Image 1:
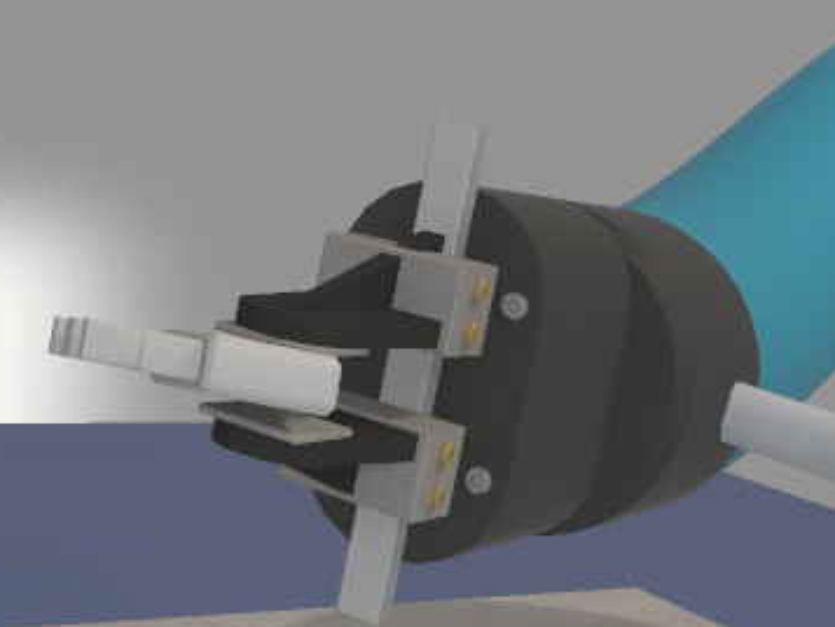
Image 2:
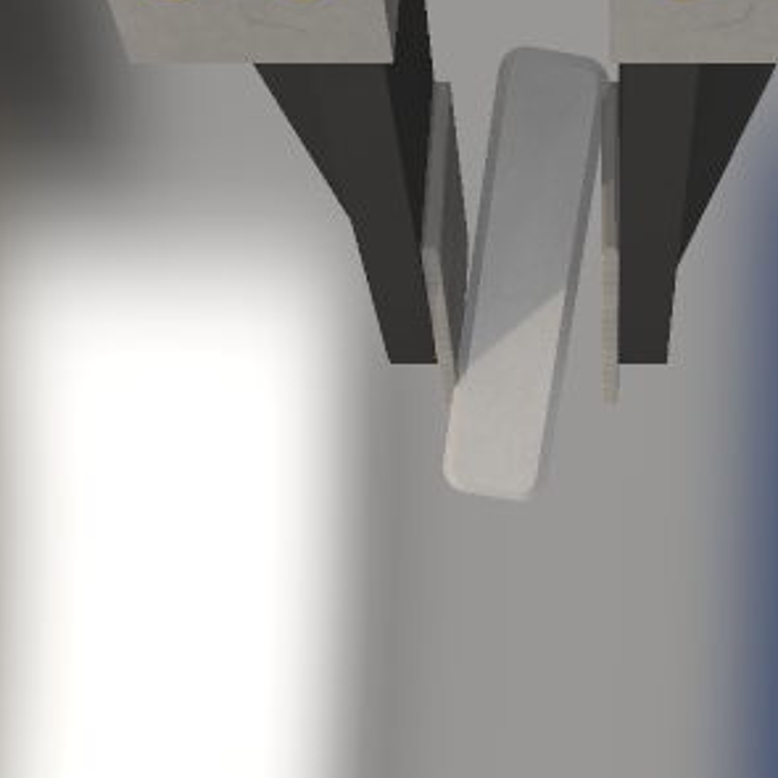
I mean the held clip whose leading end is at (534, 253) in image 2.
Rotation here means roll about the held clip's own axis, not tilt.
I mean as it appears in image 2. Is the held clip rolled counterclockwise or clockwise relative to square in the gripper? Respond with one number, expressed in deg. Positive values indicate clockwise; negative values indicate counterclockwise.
10
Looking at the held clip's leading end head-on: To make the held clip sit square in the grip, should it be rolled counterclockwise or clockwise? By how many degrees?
10 degrees clockwise
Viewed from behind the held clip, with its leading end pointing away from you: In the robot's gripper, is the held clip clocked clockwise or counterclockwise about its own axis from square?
Clockwise
